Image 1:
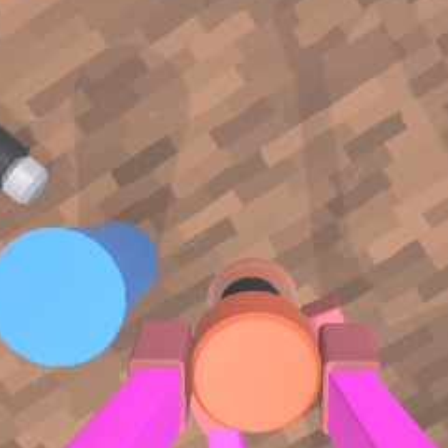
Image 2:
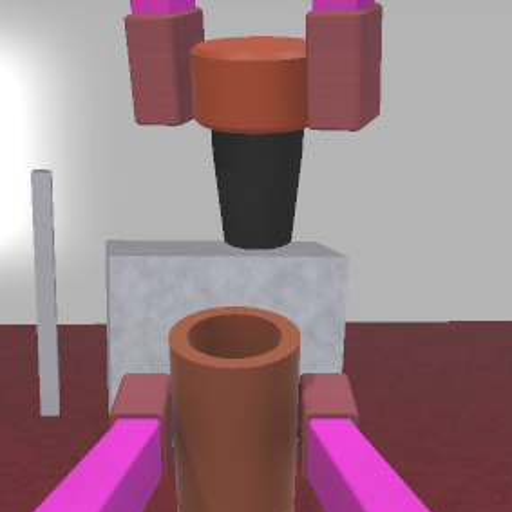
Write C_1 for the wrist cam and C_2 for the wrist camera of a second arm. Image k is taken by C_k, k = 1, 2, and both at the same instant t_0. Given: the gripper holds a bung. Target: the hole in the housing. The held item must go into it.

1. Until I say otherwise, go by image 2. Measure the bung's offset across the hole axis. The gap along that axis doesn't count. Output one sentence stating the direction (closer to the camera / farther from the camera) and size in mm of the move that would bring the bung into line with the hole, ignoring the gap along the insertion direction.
Move it 20 mm closer to the camera.
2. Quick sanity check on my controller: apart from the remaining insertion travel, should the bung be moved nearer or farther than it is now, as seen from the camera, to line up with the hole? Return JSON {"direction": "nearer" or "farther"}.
{"direction": "nearer"}
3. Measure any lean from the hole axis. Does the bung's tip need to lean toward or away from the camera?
It needs to lean away from the camera.
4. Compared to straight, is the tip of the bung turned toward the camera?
Yes
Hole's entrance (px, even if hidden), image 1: [262, 369]
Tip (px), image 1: [250, 306]
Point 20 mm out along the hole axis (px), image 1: [269, 413]
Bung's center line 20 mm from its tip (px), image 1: [253, 344]
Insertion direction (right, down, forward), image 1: [-0.07, -0.46, 0.89]
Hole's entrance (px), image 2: [234, 335]
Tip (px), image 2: [257, 238]
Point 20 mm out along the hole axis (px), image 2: [233, 228]
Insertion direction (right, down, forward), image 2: [0.00, 0.84, 0.54]
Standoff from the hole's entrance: 10 mm
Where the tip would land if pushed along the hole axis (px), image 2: [257, 288]
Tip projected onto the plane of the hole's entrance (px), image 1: [248, 287]
